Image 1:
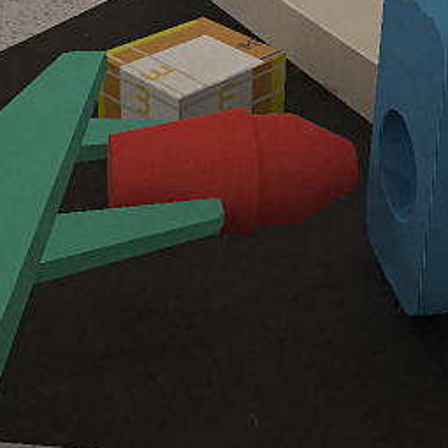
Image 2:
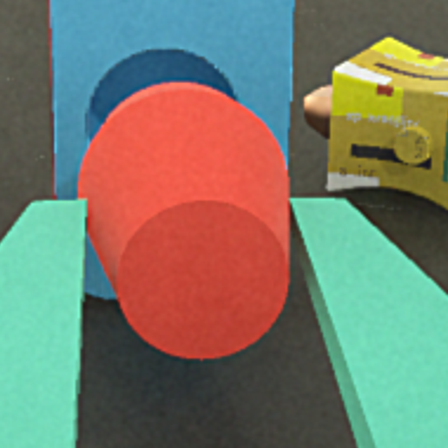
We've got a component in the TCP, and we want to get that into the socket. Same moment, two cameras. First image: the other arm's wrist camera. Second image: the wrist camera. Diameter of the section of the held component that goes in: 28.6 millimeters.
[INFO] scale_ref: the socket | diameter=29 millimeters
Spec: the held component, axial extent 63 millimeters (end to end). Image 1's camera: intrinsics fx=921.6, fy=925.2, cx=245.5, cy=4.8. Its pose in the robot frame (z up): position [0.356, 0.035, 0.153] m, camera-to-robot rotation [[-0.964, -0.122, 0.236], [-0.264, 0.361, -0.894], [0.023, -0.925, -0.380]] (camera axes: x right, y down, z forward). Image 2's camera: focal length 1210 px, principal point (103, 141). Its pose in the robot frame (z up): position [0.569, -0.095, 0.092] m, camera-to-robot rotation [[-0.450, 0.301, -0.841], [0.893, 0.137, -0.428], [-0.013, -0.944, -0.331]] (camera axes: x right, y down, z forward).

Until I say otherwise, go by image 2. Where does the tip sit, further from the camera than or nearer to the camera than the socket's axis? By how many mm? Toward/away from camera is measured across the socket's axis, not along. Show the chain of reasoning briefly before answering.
Image 2: tip at (171, 138), socket at (163, 124)
Image 1: tip at (350, 164), socket at (396, 164)
Let g be the gap along the axis, d the offset away from image 2's camera, and s the offset to the right in image 2
s ≈ 1.1 mm
In image 2 it looks 2.7 mm out along the axis: 0.32 g + 0.95 d - 0.01 s = 2.7
In image 1 it looks 12.1 mm out along the axis: 0.95 g + 0.14 d - 0.29 s = 12.1
Solving: g = 13.3 mm, d = -1.6 mm
=> 1.6 mm nearer
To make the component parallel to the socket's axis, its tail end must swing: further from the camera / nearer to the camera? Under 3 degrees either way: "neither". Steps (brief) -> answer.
Tip at (171, 138)
50 mm back along its center line: (194, 242)
If it were straight, that would be at (187, 256)
The difference has a component of 12.9 px nearer to the camera
At about 6.57 px/mm, that's 12.9 / 6.57 = 2.0 mm
Its tail end leans asin(2.0 / 50) = 2° that way, so its tip points further from the camera
=> neither
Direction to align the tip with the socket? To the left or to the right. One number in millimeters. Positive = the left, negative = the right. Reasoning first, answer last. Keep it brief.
Tip at (171, 138), socket at (163, 124)
Gap along the axis ≈ 13.4 mm
Pushed straight in, it lands at (168, 115)
Its miss has a component of 5.7 px to the right
Scale that way ≈ 5.3 px/mm
Offset = 5.7 / 5.3 = 1.1 mm
=> 1.1
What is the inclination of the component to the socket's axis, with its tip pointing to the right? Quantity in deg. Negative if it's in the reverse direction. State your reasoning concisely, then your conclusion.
Tip at (171, 138)
50 mm back along its center line: (194, 242)
If it were straight, that would be at (187, 256)
The difference has a component of 8.7 px to the right
At about 7.21 px/mm, that's 8.7 / 7.21 = 1.2 mm
Its tail end leans asin(1.2 / 50) = 1° that way, so its tip points to the left
=> -1
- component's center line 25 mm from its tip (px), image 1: (258, 170)
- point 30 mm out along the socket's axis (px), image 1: (288, 174)
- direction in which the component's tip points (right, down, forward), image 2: [-0.01, -0.29, 0.96]
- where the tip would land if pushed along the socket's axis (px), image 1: (398, 160)
